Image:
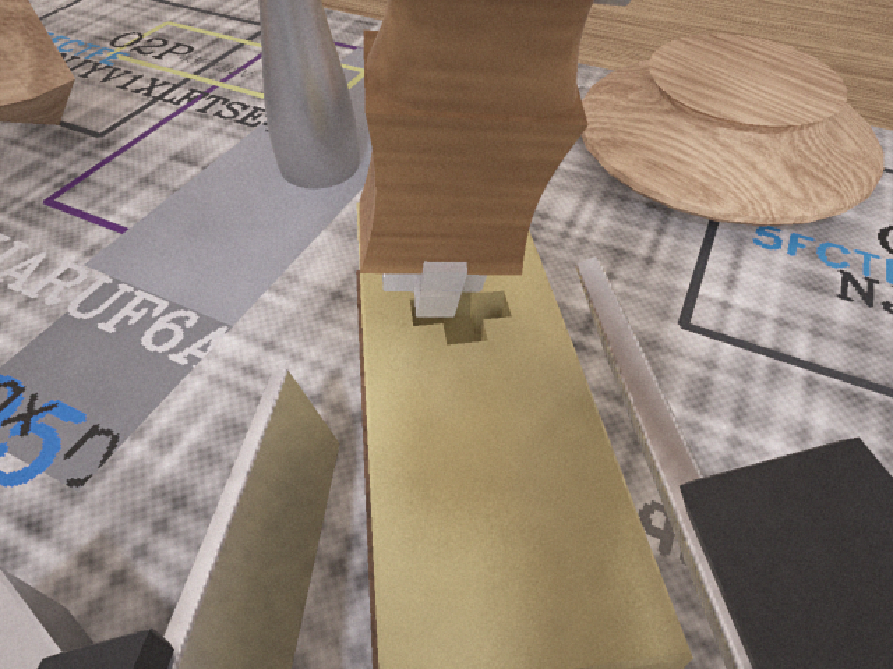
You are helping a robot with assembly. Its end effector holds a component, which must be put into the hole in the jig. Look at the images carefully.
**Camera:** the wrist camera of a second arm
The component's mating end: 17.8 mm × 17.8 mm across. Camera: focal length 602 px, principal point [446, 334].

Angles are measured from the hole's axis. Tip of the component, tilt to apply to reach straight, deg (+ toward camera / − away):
15.2°
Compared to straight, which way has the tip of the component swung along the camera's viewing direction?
Away from the camera
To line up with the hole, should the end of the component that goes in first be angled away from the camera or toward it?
toward
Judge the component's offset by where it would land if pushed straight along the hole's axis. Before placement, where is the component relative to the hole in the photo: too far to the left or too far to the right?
It's too far to the left.
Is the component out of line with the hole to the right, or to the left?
left
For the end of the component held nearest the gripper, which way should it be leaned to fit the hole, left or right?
left
